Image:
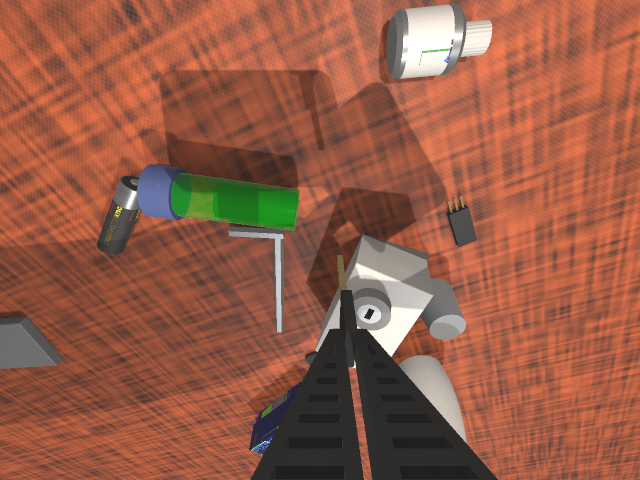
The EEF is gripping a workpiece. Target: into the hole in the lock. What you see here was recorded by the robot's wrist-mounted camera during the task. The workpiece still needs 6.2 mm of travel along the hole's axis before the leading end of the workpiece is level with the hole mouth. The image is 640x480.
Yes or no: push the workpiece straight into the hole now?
No. Tilt the workpiece's tail end 14 deg left and 4 deg toward the camera, pivoting on its tip. Turn it 18 deg clockwise, as seen from its tail end. Move the workpiece 19.9 mm right and 34.0 mm away from the camera. Then guide it straight in.
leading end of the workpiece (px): x=339, y=256
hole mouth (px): x=369, y=314
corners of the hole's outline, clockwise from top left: x=369, y=308, x=374, y=310, x=369, y=319, x=363, y=317
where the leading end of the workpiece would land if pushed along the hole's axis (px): x=341, y=250
